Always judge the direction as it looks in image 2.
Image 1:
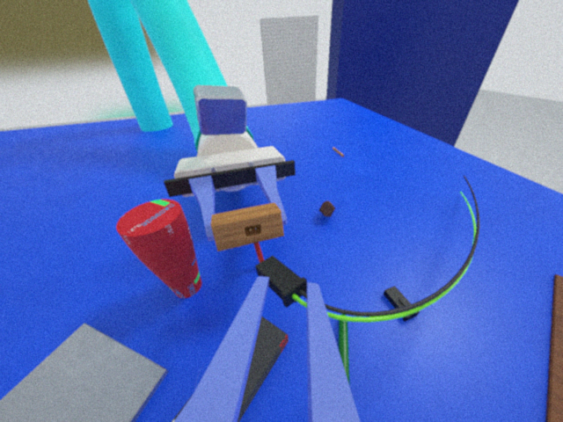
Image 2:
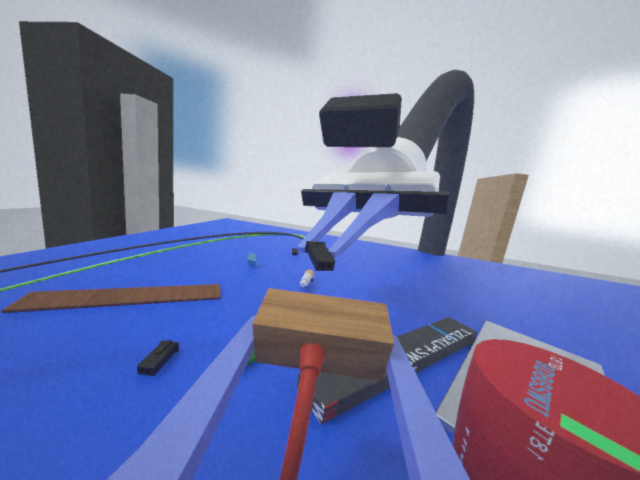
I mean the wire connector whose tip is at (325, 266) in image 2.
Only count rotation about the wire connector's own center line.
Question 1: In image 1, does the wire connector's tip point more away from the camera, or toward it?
away

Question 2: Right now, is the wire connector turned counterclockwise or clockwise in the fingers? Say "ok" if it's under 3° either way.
clockwise
